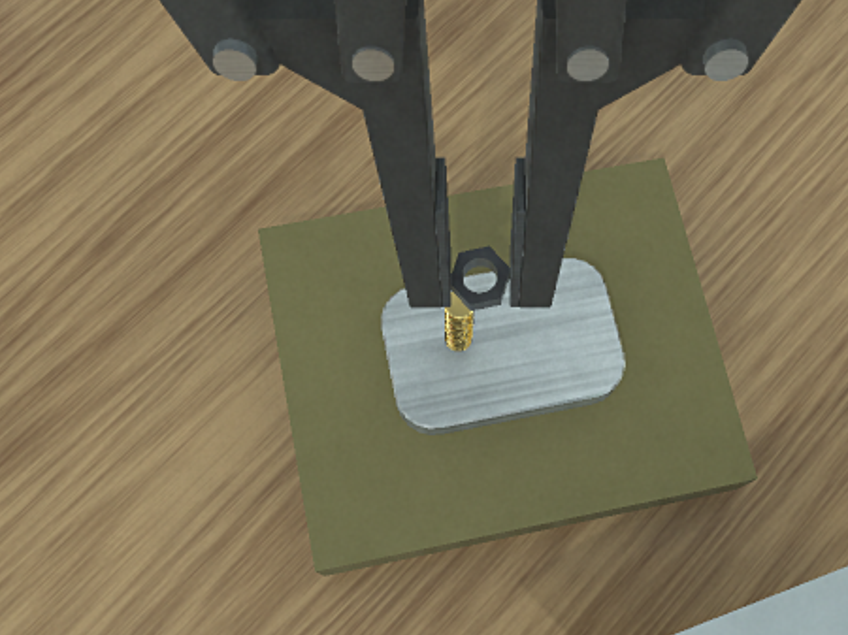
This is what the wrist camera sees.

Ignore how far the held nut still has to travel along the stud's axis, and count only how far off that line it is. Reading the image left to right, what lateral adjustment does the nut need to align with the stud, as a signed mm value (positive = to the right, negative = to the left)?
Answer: -3.7 mm
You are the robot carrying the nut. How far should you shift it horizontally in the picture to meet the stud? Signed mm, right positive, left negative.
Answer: -3.7 mm
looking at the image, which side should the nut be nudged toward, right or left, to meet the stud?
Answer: left
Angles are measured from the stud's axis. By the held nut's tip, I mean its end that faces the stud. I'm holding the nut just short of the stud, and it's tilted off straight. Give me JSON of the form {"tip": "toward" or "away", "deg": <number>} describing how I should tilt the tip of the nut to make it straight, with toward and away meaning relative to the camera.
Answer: {"tip": "toward", "deg": 8}
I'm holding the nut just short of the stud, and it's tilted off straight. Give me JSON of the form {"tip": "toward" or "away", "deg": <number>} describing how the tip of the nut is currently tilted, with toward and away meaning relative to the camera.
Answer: {"tip": "away", "deg": 8}
